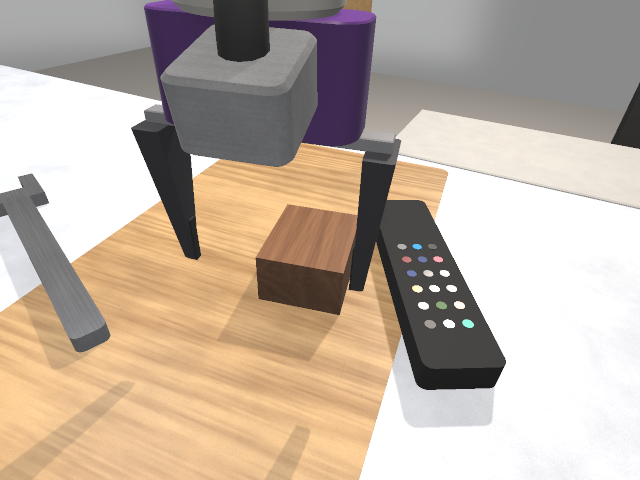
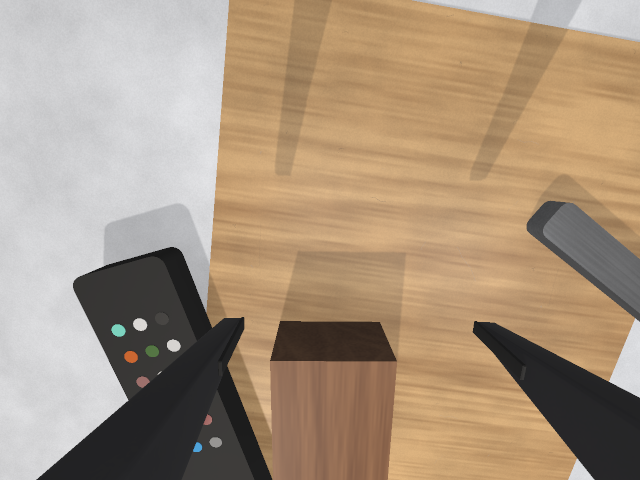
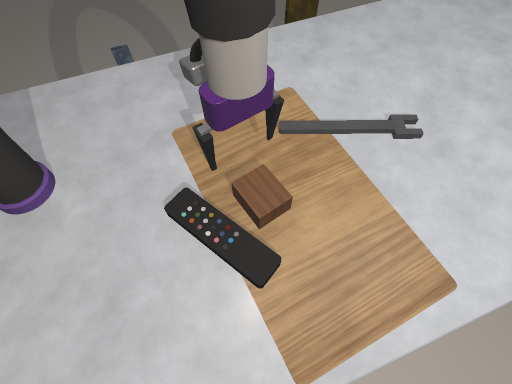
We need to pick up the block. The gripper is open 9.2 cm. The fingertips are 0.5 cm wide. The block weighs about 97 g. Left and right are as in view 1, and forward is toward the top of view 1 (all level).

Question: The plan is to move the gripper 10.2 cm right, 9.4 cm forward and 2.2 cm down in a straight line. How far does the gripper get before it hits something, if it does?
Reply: About 8.7 cm
